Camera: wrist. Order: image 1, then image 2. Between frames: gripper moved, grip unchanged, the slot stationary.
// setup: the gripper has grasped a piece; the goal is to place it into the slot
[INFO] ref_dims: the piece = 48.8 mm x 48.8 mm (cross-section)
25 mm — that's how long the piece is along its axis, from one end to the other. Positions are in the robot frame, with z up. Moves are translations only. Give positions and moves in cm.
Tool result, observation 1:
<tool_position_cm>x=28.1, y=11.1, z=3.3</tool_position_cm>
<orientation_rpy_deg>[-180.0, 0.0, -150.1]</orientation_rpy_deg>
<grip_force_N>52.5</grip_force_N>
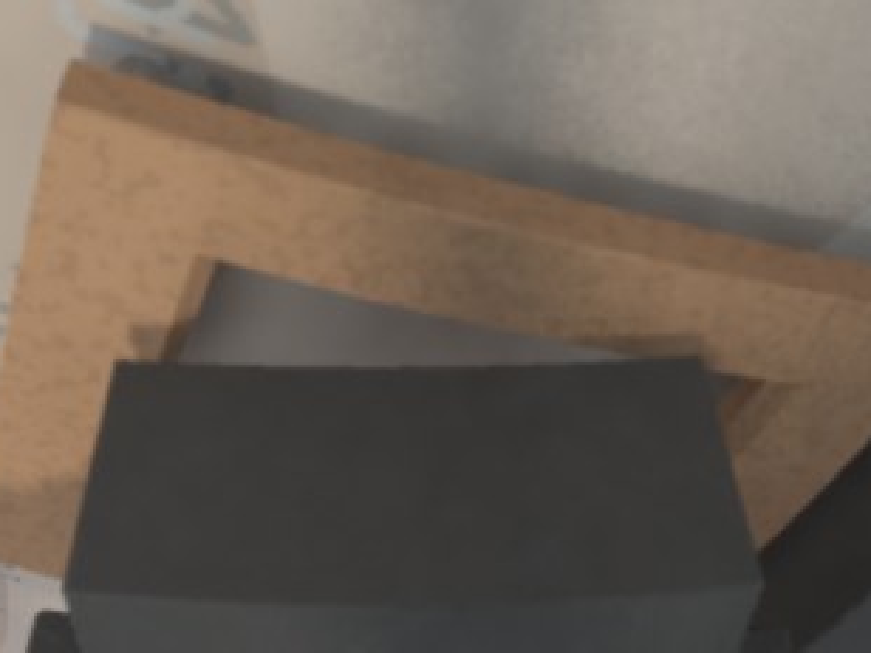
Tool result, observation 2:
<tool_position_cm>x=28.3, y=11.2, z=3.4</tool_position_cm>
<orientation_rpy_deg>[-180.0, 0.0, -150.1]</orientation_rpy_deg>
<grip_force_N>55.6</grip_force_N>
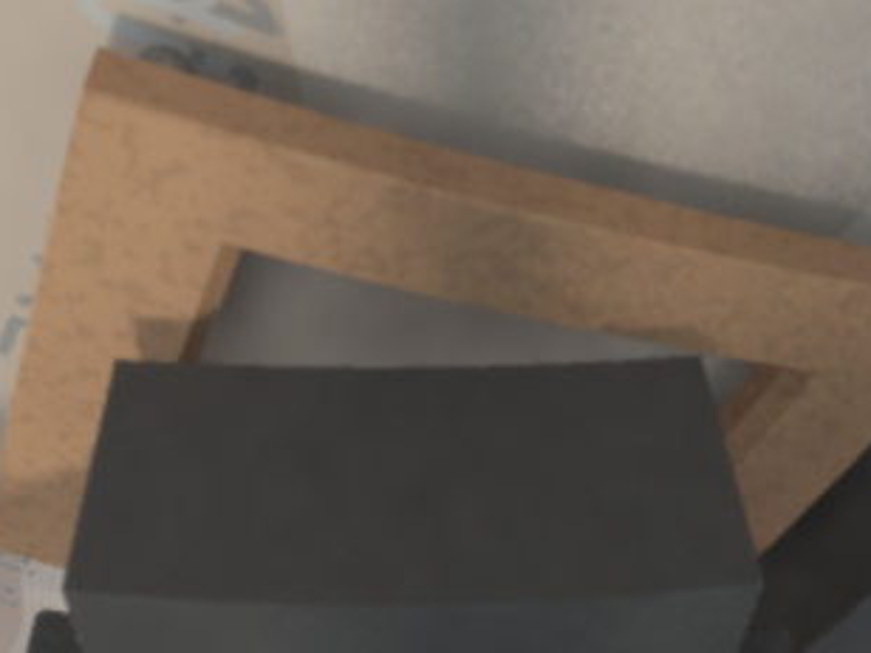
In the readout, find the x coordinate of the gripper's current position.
28.3
